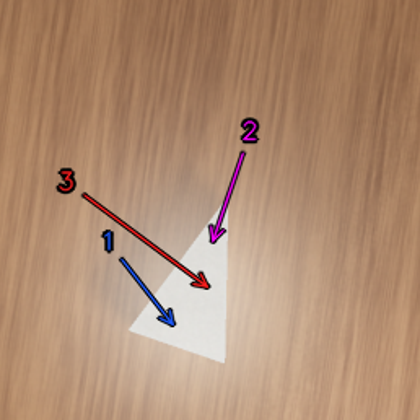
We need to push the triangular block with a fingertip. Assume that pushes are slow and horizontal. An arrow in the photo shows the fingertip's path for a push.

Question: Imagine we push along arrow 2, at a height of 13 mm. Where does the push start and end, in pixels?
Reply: From (243, 153) to (213, 240)

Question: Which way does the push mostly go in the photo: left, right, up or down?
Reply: down

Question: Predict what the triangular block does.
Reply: It slides along with almost no turn.
